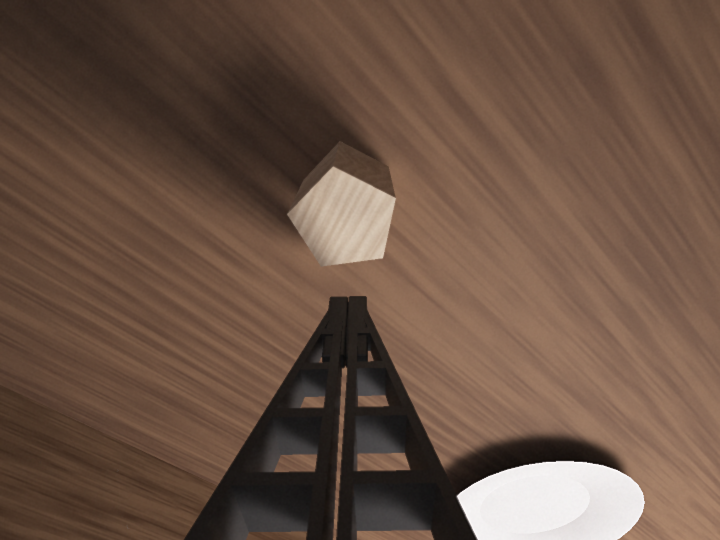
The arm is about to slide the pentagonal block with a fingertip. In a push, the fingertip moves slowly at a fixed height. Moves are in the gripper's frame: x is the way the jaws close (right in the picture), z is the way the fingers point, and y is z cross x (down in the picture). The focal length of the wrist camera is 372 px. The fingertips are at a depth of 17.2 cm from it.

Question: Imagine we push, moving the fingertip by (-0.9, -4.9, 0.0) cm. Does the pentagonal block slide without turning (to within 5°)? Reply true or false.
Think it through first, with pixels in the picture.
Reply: The push goes from (348, 302) to (318, 201).
In the picture, it goes mostly up.
The center of mass is at (346, 202). Projected to the push's height, it's at (345, 207).
The push's line passes left of the center of mass.
Pushing up, left of the center of mass, turns it clockwise.
Answer: false
